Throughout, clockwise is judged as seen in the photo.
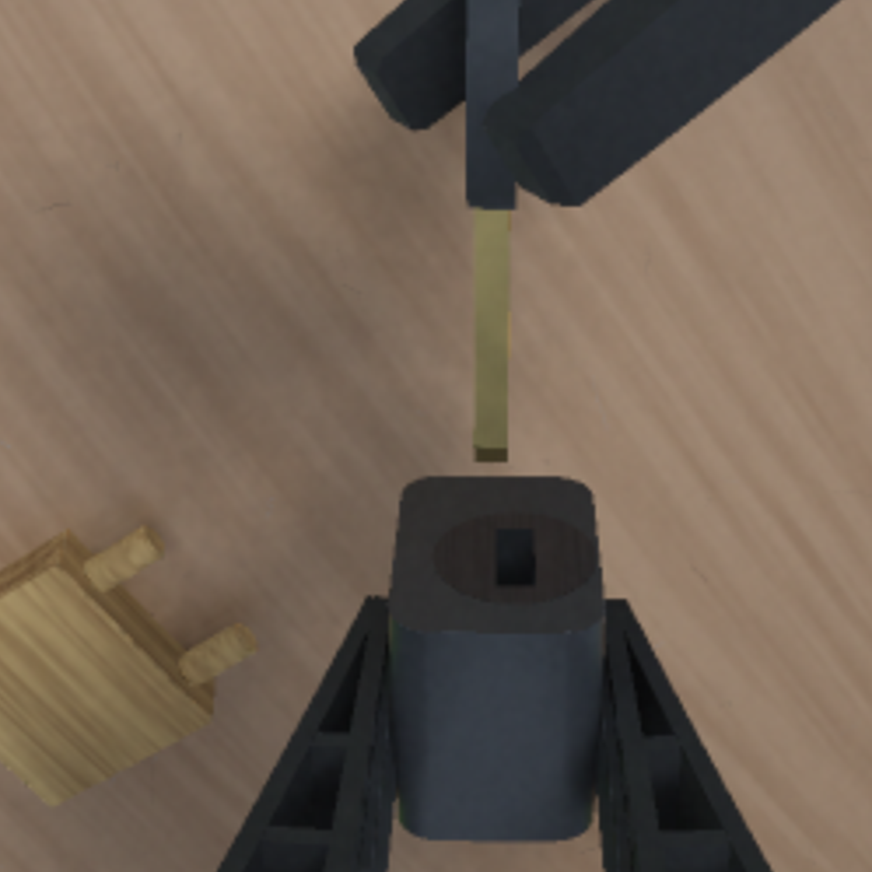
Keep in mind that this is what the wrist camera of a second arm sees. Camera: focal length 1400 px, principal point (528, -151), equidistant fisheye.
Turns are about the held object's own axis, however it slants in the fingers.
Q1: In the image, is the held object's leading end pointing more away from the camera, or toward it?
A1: away

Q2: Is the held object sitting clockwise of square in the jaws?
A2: yes

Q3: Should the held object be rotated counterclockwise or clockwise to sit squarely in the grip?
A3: counterclockwise
